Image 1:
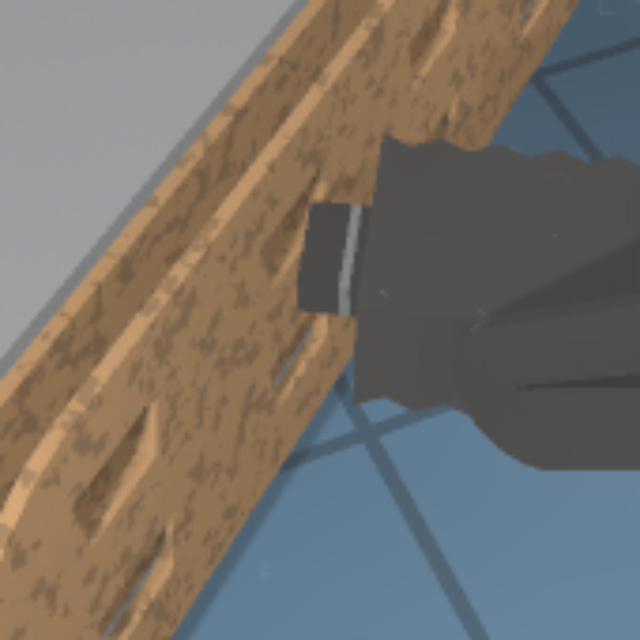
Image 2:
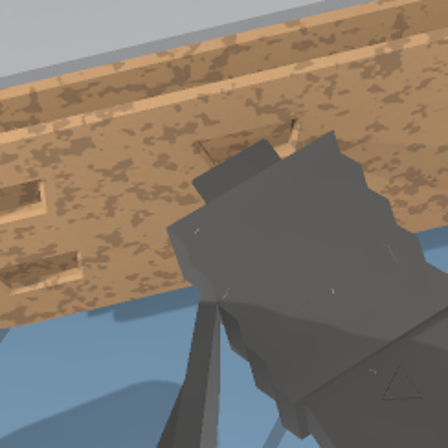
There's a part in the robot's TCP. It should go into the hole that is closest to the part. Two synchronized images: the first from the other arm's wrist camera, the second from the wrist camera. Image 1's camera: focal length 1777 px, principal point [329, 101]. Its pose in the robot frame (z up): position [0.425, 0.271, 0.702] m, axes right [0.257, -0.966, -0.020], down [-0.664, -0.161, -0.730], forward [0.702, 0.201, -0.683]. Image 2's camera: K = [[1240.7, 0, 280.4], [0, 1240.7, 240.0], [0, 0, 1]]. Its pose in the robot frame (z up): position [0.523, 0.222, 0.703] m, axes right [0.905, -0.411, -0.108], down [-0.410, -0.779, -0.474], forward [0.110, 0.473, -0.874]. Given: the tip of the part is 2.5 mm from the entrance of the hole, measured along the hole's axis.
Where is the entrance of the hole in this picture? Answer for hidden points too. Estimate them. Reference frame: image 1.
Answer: [296, 229]

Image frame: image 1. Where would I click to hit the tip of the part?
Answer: [303, 259]

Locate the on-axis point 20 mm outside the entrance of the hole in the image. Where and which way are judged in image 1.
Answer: [477, 296]

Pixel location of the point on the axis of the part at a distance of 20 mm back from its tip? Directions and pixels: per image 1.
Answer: [504, 279]

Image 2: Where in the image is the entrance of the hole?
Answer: [250, 147]

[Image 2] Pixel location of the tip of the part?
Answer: [230, 169]

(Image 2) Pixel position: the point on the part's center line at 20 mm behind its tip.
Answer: [315, 287]

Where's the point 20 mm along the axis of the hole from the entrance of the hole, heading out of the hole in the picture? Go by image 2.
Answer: [282, 282]

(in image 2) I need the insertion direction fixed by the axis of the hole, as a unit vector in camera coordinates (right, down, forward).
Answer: [-0.20, -0.85, 0.49]

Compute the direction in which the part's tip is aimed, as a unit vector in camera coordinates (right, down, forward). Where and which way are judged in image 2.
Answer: [-0.53, -0.73, 0.43]

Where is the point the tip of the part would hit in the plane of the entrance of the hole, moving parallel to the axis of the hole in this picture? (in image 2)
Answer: [226, 153]

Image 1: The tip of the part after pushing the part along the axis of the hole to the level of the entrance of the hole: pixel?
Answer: [281, 251]

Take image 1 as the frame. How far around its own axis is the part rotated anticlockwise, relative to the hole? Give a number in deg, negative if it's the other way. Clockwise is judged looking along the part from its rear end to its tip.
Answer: -1

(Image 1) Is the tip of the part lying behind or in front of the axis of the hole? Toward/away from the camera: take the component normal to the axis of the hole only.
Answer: in front

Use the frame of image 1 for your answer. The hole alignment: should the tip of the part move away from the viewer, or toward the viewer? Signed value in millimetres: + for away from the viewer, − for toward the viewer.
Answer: 1.8

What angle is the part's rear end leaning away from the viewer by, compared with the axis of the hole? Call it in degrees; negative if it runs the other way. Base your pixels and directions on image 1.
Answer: 14

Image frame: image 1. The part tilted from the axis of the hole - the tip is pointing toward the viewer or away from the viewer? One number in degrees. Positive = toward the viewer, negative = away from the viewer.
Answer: 14

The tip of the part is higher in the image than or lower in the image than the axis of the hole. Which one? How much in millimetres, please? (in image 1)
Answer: 2.5 mm lower

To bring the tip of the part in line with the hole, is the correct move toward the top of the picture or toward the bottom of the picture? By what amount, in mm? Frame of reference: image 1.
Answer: 2.5 mm up

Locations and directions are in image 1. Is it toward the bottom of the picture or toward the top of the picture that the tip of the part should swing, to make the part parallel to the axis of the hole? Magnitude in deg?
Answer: 15° up

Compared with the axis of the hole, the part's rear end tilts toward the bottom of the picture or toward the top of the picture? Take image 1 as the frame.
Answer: up

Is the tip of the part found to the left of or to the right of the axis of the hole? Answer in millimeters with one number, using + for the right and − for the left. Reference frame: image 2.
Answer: -3.1

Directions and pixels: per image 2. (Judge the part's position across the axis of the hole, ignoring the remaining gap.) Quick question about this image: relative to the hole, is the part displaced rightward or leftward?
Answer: It's displaced leftward.
